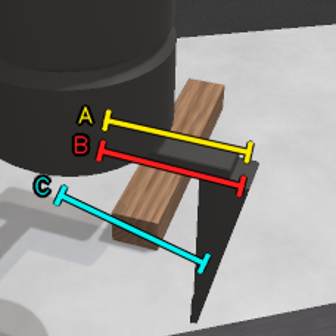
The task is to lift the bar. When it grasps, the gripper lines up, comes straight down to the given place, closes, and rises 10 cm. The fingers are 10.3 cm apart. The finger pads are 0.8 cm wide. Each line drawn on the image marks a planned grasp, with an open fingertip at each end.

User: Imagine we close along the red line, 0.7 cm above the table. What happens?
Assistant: It's held firmly, and lifts cleanly.
